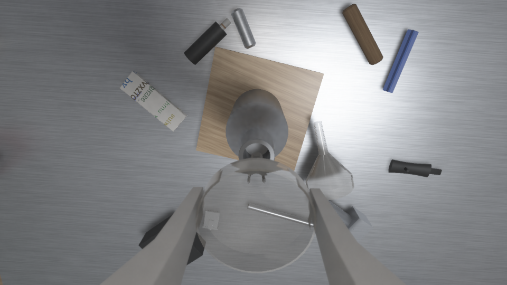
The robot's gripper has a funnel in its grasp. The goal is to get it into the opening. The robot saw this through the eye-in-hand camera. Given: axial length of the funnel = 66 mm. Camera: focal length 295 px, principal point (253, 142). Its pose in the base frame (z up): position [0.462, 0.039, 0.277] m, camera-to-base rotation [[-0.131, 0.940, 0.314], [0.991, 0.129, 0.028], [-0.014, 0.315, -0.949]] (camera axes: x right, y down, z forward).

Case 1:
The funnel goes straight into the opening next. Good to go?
Yes. It's lined up and straight, so slide it straight in.

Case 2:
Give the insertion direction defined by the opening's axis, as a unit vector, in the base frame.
[0.00, 0.00, -1.00]

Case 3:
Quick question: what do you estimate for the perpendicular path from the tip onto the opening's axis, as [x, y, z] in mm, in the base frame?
[0.0, 0.0, 0.0]

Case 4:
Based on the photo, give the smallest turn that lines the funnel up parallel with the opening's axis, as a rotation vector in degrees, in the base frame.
[0, 0, 0]
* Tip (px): (256, 157)
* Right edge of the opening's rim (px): (270, 156)
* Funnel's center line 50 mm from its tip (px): (256, 201)
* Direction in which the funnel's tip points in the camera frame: [0.01, -0.32, 0.95]
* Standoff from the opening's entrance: 1.9 mm
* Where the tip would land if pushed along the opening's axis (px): (256, 156)
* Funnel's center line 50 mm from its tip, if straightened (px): (256, 201)
